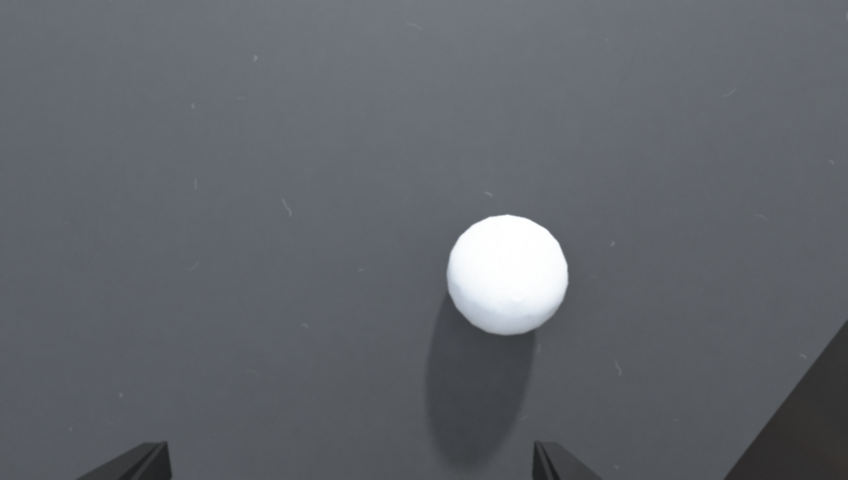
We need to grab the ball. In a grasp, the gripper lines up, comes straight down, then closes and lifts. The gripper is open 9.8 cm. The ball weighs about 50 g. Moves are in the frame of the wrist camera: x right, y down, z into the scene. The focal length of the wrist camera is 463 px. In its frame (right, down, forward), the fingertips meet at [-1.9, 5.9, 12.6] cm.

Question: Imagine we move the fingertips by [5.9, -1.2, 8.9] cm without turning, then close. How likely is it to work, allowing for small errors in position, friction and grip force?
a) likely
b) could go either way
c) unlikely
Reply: c

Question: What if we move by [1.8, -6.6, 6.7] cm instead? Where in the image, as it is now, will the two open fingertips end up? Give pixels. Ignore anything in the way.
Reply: [302, 223] and [538, 224]

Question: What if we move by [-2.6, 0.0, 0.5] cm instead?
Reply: [87, 450] and [435, 449]

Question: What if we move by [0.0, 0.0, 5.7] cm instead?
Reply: [249, 390] and [498, 390]
